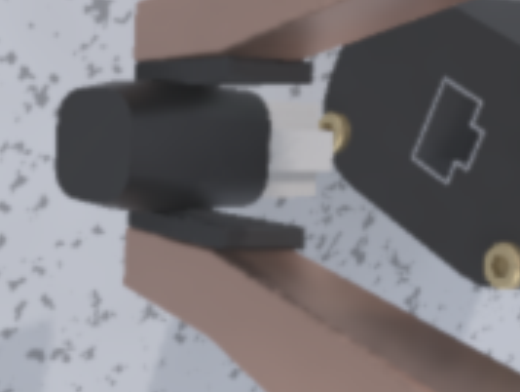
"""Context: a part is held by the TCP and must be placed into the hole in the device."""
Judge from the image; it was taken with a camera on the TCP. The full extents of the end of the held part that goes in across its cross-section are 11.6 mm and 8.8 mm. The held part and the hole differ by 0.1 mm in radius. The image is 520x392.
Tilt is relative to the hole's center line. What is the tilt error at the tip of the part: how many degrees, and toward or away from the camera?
17° away from the camera

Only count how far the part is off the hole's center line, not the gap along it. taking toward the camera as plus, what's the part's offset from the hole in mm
-4.1 mm

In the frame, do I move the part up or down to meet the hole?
up

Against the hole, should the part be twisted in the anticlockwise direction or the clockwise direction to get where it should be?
clockwise

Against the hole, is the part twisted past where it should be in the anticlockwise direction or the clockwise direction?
anticlockwise
